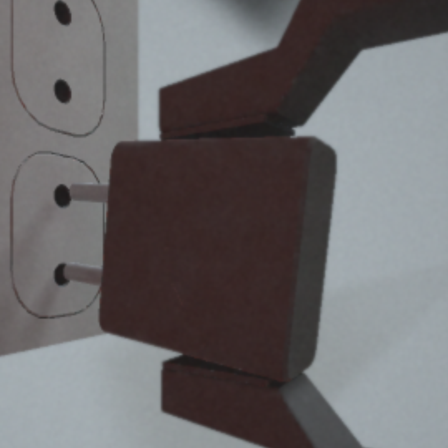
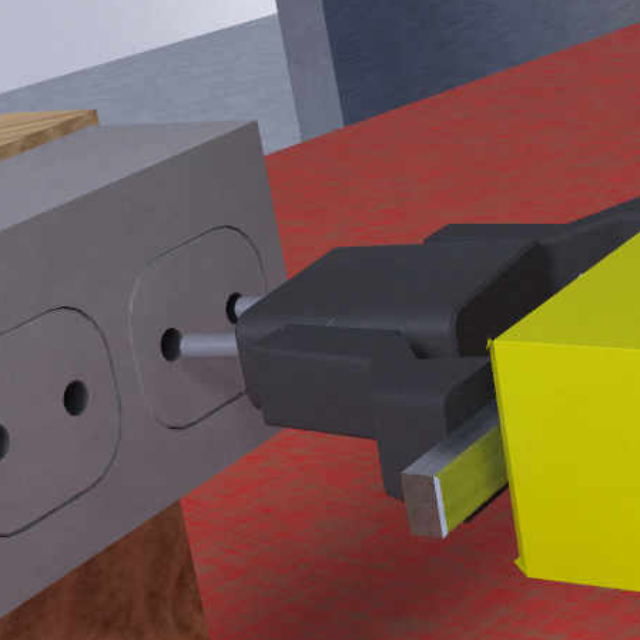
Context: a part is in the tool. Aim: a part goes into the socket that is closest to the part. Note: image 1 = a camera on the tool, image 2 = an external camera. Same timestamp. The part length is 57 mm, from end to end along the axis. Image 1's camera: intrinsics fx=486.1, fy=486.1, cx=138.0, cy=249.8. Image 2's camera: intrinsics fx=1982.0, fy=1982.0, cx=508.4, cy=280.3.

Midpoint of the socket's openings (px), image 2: (204, 326)
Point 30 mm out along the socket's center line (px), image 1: (166, 233)
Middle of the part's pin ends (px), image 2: (212, 327)
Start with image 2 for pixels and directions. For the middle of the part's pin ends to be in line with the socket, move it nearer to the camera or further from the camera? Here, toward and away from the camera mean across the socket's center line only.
Further
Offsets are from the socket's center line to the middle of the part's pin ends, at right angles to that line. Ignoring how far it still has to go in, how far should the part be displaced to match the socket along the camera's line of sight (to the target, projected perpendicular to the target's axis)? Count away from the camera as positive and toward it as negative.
+1.0 mm
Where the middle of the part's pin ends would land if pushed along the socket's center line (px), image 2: (200, 327)
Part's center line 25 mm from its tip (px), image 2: (337, 324)
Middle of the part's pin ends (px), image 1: (71, 231)
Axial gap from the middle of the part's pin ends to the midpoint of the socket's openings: 2.7 mm
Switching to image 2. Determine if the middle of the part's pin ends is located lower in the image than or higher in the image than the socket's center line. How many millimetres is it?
0.1 mm lower
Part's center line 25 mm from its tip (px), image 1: (157, 241)
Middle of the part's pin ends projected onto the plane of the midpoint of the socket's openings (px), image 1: (63, 231)
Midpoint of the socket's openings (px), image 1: (62, 235)
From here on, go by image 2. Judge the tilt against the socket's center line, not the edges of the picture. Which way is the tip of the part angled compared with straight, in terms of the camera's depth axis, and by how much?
Toward the camera, 6°
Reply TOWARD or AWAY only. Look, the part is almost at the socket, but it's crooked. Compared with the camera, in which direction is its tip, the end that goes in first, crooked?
TOWARD
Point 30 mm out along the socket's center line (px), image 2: (343, 330)
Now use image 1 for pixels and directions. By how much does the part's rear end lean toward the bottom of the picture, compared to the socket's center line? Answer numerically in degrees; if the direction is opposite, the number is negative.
+6
